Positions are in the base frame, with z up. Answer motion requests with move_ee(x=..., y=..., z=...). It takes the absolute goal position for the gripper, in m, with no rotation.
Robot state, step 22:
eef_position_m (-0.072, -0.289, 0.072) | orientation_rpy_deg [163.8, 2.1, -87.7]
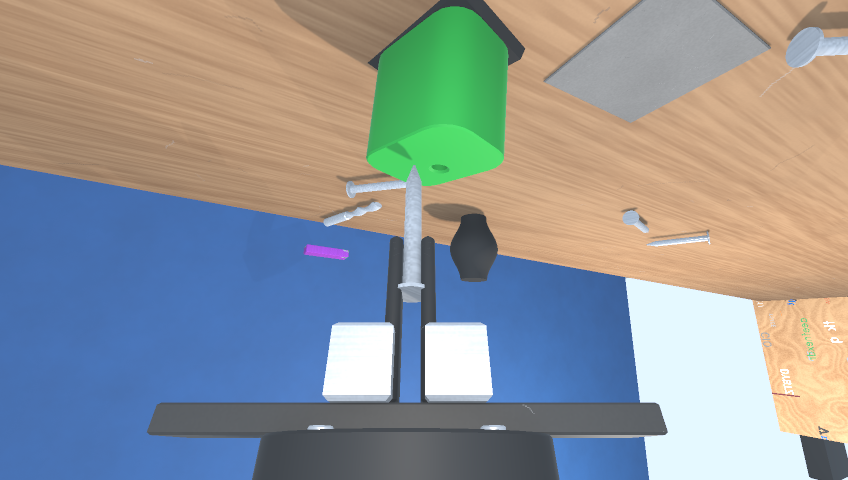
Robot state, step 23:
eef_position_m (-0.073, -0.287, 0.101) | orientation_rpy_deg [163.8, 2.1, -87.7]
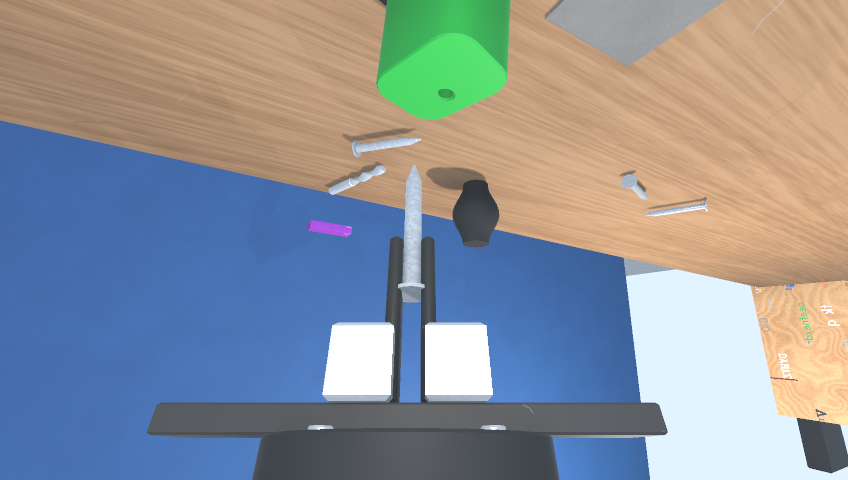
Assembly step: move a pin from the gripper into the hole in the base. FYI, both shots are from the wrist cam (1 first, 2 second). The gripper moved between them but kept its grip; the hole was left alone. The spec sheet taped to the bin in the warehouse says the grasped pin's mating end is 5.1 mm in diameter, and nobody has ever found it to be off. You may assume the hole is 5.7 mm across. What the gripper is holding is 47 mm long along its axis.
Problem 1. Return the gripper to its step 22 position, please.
move_ee(x=-0.072, y=-0.289, z=0.072)
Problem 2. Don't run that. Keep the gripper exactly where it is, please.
move_ee(x=-0.073, y=-0.287, z=0.101)
